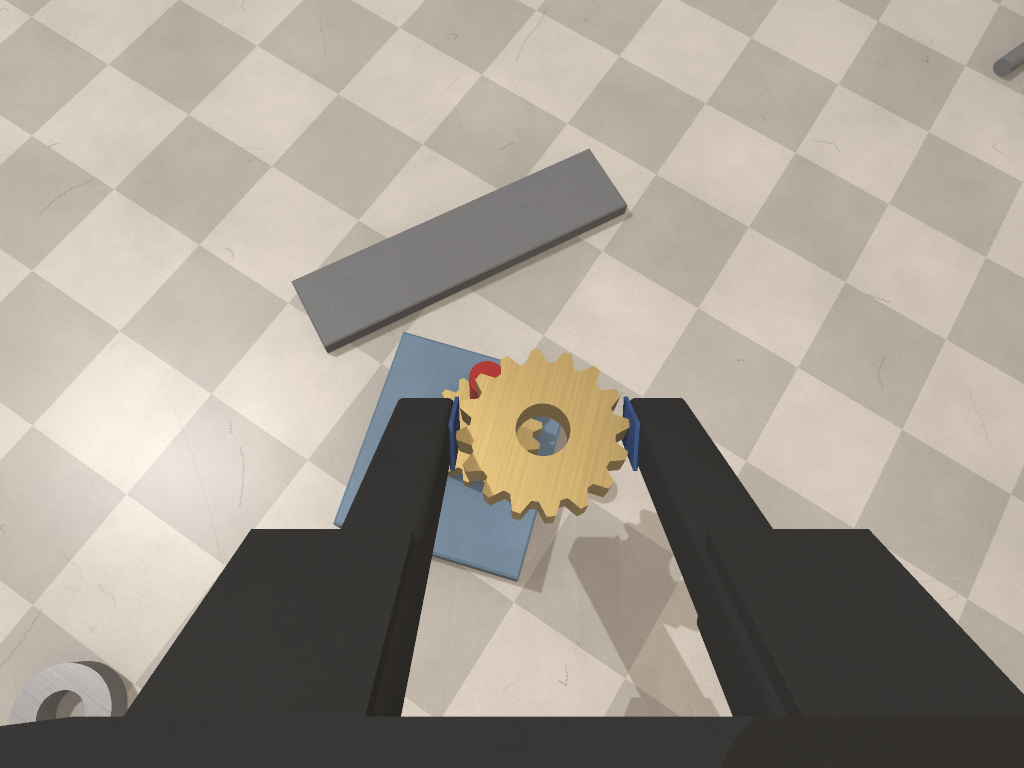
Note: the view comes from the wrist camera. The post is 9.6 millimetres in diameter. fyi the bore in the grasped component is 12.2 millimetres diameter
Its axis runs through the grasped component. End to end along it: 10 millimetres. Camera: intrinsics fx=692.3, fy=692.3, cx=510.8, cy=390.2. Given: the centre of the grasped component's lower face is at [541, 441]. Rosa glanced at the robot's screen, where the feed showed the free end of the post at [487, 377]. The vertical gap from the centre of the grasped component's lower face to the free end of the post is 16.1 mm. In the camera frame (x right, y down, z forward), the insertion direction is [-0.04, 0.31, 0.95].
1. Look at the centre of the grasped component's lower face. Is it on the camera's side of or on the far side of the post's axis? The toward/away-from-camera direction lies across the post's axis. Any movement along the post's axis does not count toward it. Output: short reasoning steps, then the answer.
Leading end at [541, 441], post at [487, 377]
Gap along the axis ≈ 16.1 mm
Pushed straight on, it lands at [535, 455]
Its miss has a component of 69.3 px towards the camera
Scale that way ≈ 3.69 px/mm
Offset = 69.3 / 3.69 = 18.8 mm
Answer: Camera's side

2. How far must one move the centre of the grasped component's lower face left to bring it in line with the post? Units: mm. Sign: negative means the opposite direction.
15.8

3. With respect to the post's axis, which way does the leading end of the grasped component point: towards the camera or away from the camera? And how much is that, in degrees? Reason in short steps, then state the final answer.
If it were straight, the grasped component would be seen about 14° from end-on
It's seen about 16° from end-on
Its rear end leans 16 - 14 = 2° away from the camera, so its leading end points towards the camera
Answer: Towards, 2°
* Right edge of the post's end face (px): [504, 380]
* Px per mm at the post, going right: 3.8
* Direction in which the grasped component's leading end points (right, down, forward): [0.00, 0.34, 0.94]
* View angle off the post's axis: 19°
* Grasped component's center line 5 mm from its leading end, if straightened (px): [543, 436]
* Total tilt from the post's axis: 3°
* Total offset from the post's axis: 24.6 mm
